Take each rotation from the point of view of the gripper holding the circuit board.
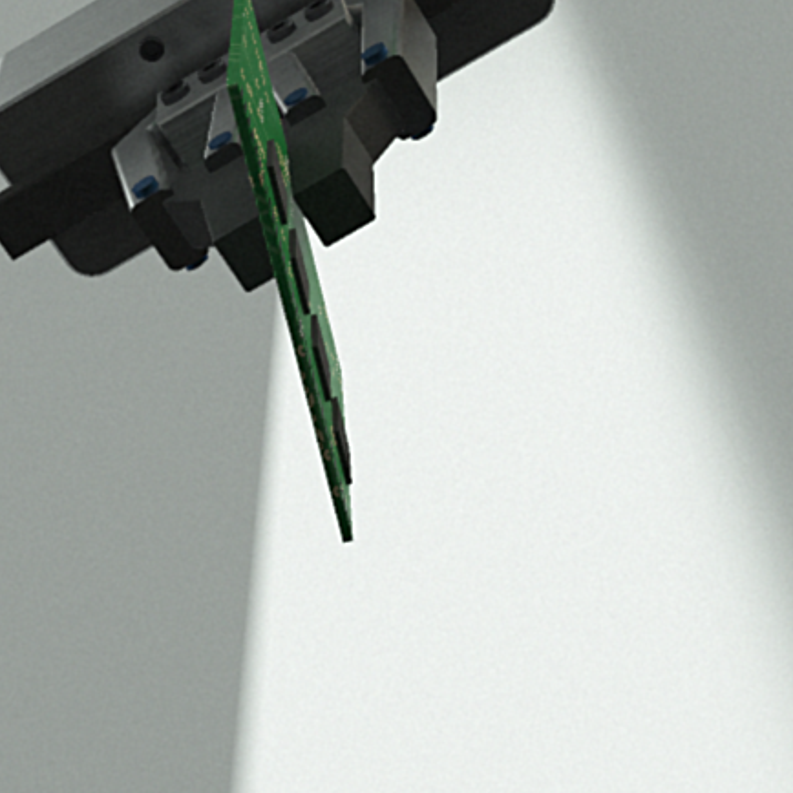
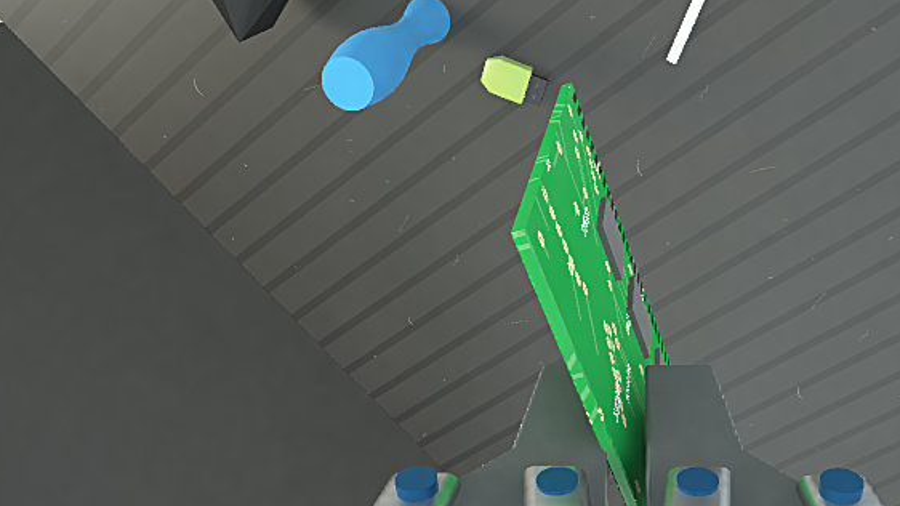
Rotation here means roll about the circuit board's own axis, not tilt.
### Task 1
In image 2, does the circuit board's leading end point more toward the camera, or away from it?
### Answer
away

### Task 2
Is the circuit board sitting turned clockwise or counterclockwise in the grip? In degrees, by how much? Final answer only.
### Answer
18° counterclockwise

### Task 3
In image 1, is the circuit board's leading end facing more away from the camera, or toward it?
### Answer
toward
